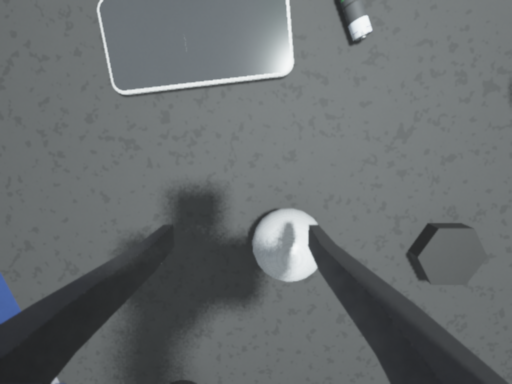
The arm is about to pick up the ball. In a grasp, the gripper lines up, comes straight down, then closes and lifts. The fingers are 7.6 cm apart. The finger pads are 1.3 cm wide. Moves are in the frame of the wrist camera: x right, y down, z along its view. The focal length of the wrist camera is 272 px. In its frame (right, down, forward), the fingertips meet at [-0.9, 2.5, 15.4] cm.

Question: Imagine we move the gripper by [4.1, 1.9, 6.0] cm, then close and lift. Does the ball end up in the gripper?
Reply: Yes.

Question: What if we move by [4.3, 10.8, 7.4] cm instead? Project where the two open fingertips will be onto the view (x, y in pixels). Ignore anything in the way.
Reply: [252, 350] and [342, 350]

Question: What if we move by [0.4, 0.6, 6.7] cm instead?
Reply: [203, 229] and [296, 229]

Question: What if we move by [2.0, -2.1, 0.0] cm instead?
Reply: [209, 198] and [344, 198]

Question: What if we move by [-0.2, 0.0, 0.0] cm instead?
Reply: [170, 235] and [304, 235]

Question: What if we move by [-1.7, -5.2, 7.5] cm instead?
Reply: [180, 160] and [270, 160]

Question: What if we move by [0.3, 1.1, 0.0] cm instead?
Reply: [179, 254] and [313, 254]

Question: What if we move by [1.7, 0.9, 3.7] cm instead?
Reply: [214, 239] and [322, 239]

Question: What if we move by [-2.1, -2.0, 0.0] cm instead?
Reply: [137, 199] and [271, 199]
